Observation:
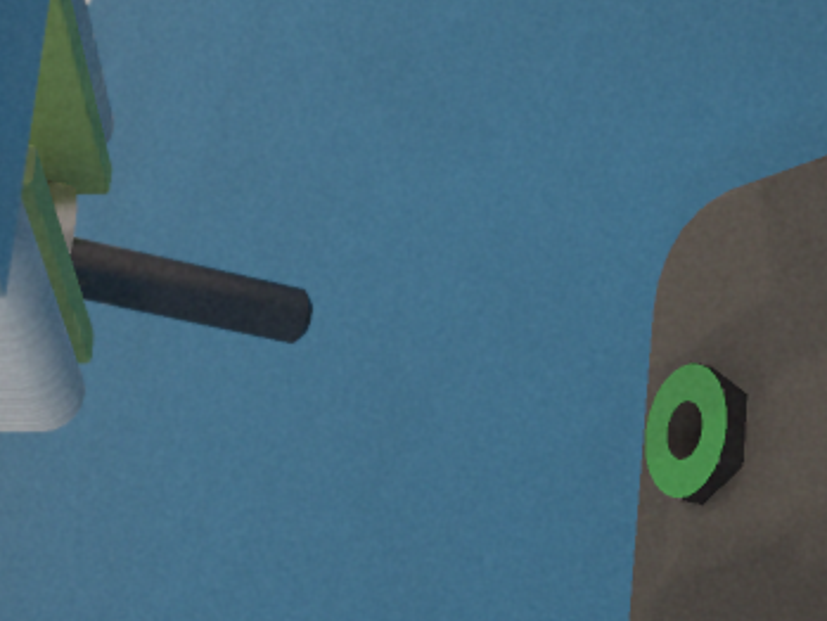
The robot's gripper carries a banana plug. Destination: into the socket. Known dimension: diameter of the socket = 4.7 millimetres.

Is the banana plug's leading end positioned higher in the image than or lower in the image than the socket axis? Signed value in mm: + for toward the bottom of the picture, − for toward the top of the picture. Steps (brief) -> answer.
Tip at (304, 317), socket at (684, 430)
Gap along the axis ≈ 33.0 mm
Pushed straight in, it lands at (692, 404)
Its miss has a component of 27.1 px toward the top of the picture
Scale that way ≈ 12.81 px/mm
Offset = 27.1 / 12.81 = 2.1 mm
So: -2.1
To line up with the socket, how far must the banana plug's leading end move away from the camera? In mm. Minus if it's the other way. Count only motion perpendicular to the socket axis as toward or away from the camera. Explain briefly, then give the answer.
Tip at (304, 317), socket at (684, 430)
Gap along the axis ≈ 33.0 mm
Pushed straight in, it lands at (692, 404)
Its miss has a component of 2.3 px nearer to the camera
Scale that way ≈ 7.48 px/mm
Offset = 2.3 / 7.48 = 0.3 mm
So: 0.3
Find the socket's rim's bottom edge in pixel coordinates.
(678, 459)
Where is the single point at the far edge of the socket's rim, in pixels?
(668, 426)
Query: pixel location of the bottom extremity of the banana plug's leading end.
(300, 337)
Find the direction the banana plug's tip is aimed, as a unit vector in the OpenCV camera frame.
[0.91, 0.22, 0.35]
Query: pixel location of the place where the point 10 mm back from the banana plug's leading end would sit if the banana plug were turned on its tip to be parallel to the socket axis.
(169, 287)
